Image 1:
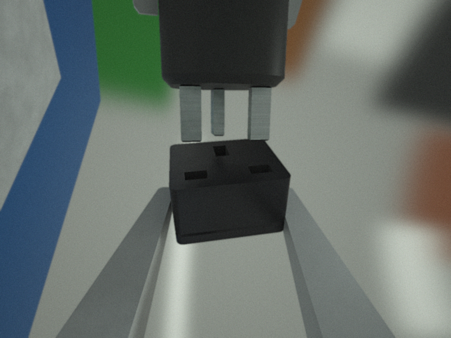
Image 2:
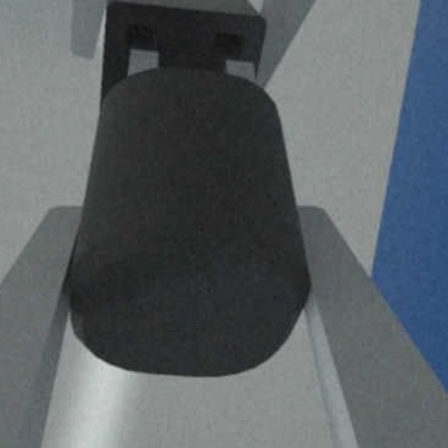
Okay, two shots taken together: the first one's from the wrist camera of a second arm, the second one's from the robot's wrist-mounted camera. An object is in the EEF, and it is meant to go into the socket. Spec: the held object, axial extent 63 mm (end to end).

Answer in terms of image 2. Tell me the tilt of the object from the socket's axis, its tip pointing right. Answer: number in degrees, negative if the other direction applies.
+9
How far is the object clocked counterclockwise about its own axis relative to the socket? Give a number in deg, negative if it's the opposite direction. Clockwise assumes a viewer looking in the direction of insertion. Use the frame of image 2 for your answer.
+1
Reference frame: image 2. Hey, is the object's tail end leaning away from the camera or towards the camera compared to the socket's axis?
Away
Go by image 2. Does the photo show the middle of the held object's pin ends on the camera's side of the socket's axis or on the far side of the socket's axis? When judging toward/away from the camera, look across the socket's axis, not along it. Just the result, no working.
Far side
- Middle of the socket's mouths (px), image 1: (224, 159)
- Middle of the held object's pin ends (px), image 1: (220, 137)
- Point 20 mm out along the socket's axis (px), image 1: (223, 105)
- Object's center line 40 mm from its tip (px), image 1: (221, 13)
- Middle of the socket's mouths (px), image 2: (180, 76)
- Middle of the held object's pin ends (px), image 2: (185, 95)
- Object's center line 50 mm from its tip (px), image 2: (185, 260)
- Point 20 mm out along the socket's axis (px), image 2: (188, 107)
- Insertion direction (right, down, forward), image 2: [-0.08, -0.49, 0.87]
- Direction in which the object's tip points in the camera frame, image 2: [0.01, -0.69, 0.72]
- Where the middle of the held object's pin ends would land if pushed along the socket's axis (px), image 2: (182, 83)
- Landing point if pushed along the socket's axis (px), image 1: (221, 157)
